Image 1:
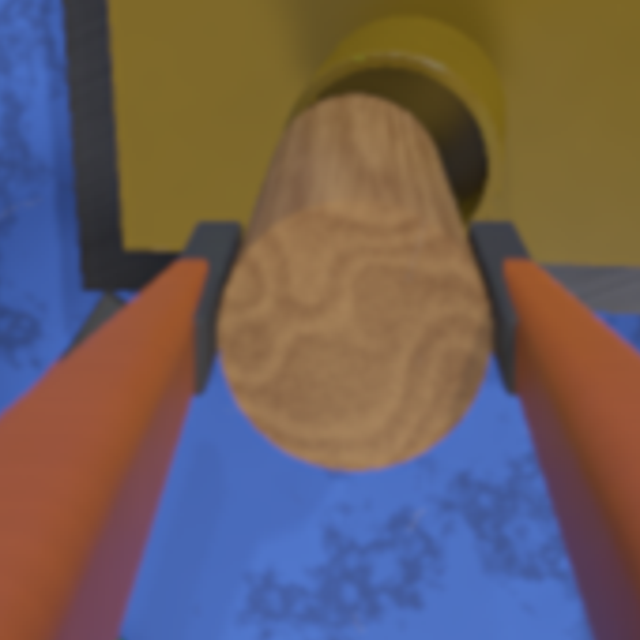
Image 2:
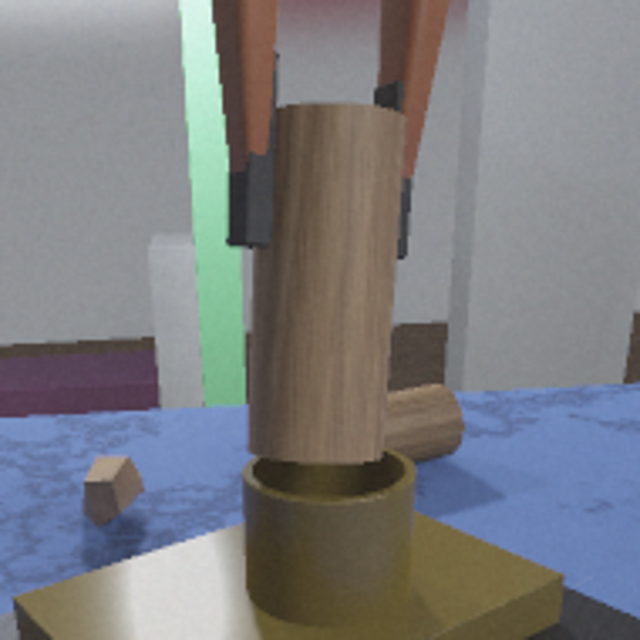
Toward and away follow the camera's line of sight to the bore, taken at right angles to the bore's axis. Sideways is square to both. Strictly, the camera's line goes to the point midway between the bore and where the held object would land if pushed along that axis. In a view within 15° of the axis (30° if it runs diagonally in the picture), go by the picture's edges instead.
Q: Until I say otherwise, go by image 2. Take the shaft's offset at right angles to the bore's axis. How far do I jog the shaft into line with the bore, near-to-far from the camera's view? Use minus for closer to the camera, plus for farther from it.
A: +4.8 mm

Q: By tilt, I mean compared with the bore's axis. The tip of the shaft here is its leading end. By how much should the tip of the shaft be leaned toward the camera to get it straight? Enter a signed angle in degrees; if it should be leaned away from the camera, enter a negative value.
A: -11°

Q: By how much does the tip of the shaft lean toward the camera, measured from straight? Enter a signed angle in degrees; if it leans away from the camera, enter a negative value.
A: 11°

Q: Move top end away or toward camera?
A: toward

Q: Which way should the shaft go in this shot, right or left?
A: It should go right.

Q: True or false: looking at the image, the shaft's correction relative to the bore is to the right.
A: True

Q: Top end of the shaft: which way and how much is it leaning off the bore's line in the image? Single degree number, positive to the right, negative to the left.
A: 3°
